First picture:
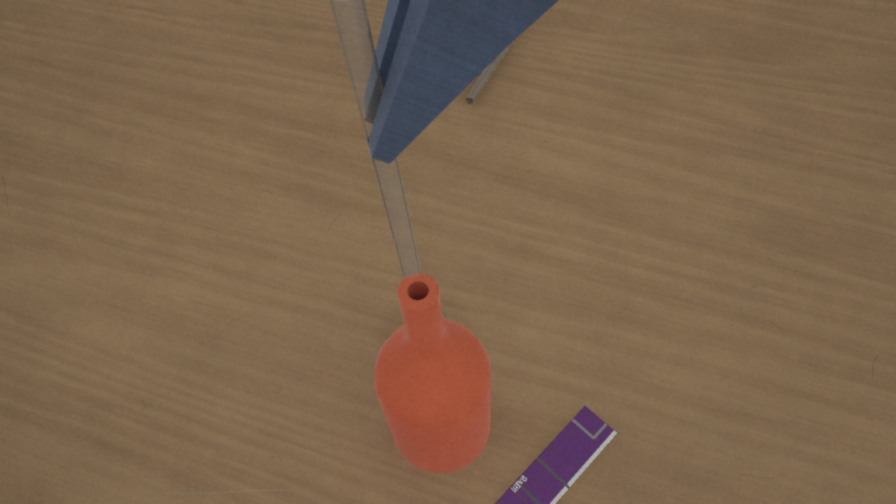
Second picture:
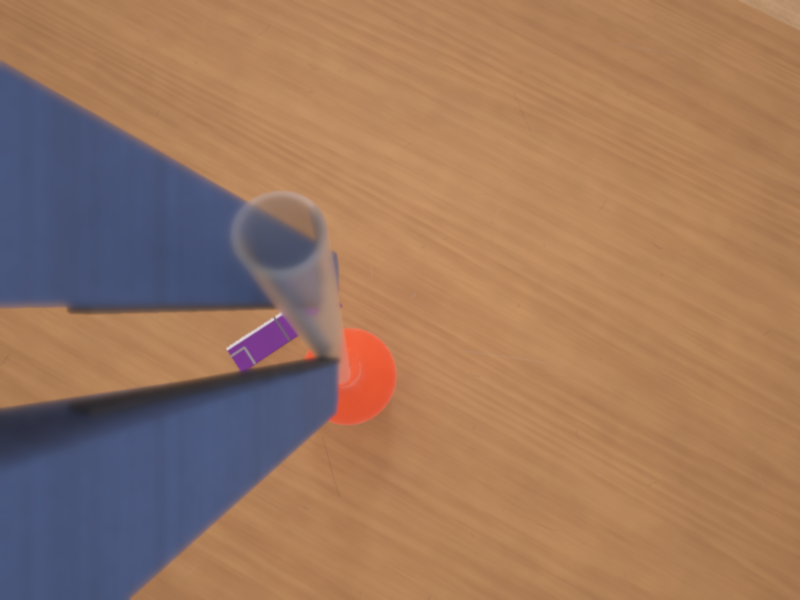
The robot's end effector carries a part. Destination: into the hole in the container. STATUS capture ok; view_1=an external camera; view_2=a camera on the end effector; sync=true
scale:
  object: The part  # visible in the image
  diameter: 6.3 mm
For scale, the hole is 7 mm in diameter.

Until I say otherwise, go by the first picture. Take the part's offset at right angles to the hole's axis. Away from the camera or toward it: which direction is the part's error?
Away from the camera.
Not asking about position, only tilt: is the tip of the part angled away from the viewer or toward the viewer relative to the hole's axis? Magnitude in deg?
Away, 3°
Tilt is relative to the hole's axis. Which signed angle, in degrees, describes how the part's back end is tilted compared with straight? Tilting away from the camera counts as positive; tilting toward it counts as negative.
-3°
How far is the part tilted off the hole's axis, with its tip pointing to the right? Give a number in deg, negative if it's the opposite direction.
1
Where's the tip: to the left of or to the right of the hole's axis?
Left
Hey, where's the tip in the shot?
(410, 269)
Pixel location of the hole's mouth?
(418, 290)
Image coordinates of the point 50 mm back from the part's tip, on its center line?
(388, 173)
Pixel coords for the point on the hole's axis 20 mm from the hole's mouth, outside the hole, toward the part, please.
(412, 257)
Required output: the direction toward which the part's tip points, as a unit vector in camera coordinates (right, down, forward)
[0.07, 0.50, 0.86]
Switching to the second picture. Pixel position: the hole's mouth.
(339, 366)
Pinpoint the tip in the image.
(340, 374)
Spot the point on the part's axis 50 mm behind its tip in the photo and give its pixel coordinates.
(330, 350)
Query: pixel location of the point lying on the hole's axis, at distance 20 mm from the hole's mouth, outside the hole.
(334, 362)
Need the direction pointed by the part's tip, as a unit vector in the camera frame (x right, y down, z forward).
[-0.10, 0.27, 0.96]
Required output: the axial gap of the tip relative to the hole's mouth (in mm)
8.7 mm
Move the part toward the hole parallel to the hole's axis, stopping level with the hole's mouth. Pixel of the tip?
(342, 375)
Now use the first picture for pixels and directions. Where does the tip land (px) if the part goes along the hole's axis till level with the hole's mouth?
(413, 283)
